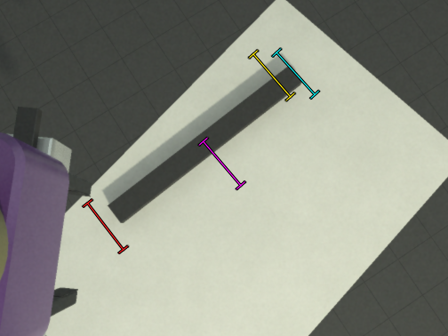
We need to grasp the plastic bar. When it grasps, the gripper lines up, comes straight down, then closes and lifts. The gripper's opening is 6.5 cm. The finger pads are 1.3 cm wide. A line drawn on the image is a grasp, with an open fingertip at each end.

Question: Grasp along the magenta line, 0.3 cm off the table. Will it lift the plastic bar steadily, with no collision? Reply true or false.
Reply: false
